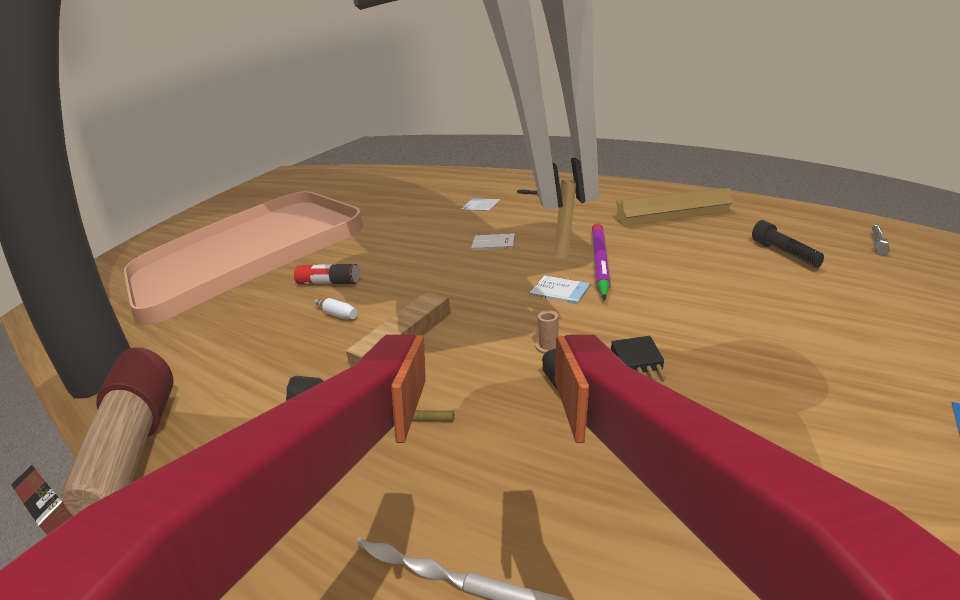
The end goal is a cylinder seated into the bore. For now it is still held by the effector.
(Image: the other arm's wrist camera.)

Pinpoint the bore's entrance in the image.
[547, 315]
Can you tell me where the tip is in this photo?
[561, 254]
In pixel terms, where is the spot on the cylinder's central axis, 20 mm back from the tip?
[565, 214]
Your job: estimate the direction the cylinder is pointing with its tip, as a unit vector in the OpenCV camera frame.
[-0.03, 0.84, 0.55]
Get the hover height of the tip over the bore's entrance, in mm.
38.3 mm
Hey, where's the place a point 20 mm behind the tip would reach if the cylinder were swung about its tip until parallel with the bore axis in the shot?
[559, 213]
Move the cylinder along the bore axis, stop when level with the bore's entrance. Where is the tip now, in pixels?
[563, 325]
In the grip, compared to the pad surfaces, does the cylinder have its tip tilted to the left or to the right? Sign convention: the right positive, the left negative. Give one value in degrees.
-12.0
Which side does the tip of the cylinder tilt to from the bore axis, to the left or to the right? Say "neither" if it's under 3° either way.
left
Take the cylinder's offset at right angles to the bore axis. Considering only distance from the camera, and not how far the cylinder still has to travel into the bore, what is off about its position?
It is too close to the camera
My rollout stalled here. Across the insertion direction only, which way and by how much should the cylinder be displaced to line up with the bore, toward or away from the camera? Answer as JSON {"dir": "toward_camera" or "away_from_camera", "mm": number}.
{"dir": "away_from_camera", "mm": 9.2}
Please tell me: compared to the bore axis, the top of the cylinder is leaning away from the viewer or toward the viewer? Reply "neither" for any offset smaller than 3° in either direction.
neither
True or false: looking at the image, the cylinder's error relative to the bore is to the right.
True
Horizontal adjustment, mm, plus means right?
-7.5 mm
